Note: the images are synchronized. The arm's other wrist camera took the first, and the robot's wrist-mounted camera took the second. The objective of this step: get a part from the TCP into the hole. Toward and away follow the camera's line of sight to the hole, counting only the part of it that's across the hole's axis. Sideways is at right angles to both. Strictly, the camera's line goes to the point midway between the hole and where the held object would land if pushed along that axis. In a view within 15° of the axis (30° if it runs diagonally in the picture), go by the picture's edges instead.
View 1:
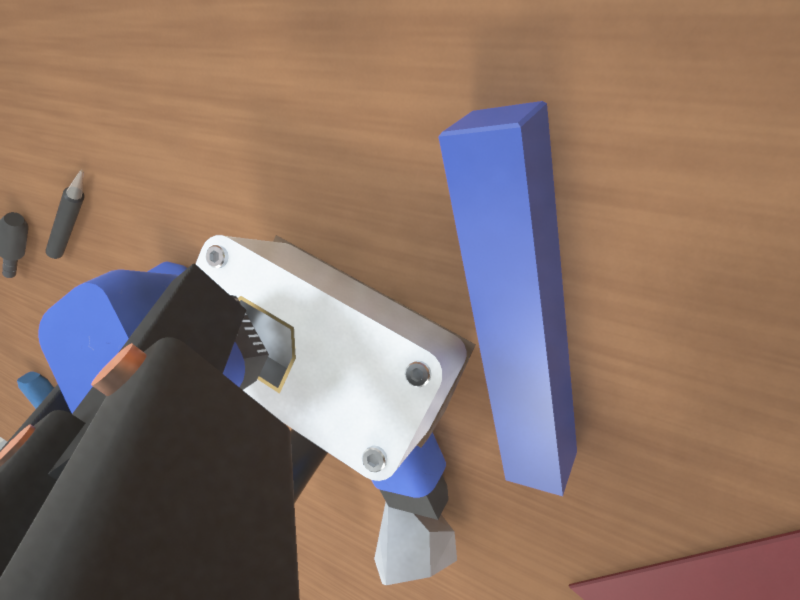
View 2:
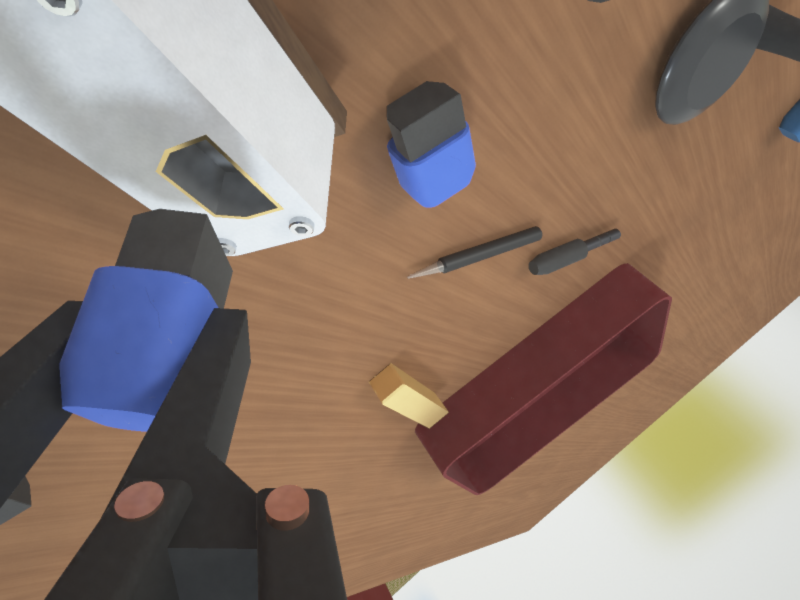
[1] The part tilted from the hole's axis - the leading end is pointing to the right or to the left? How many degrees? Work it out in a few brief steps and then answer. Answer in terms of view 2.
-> Leading end at (185, 240)
30 mm back along its center line: (140, 390)
If it were straight, that would be at (148, 389)
The difference has a component of 8.0 px to the left
At about 6.5 px/mm, that's 8.0 / 6.5 = 1.2 mm
Its rear end leans asin(1.2 / 30) = 2° that way, so its leading end points to the right
=> 2 degrees right

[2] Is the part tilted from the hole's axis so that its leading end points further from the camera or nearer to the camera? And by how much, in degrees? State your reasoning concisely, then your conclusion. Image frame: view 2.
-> If it were straight, the part would be seen about 60° from end-on
It's seen about 63° from end-on
Its rear end leans 63 - 60 = 3° further from the camera, so its leading end points nearer to the camera
=> 3 degrees nearer

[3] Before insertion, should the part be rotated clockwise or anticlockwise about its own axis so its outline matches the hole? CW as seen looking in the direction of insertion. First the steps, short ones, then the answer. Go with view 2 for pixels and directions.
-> Across its leading end, its midline runs from (148, 236) to (221, 244)
Matched to the hole, that would run from (159, 245) to (212, 234)
So it's rolled about 29° clockwise
=> anticlockwise
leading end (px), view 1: (229, 341)
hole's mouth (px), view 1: (254, 340)
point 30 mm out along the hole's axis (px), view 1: (164, 359)
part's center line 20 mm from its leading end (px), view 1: (163, 348)
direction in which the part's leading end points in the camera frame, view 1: [0.27, 0.02, 0.96]
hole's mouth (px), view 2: (216, 185)
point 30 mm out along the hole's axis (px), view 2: (187, 315)
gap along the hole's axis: 14.2 mm
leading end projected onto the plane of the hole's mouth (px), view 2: (199, 183)
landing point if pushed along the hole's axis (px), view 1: (265, 334)
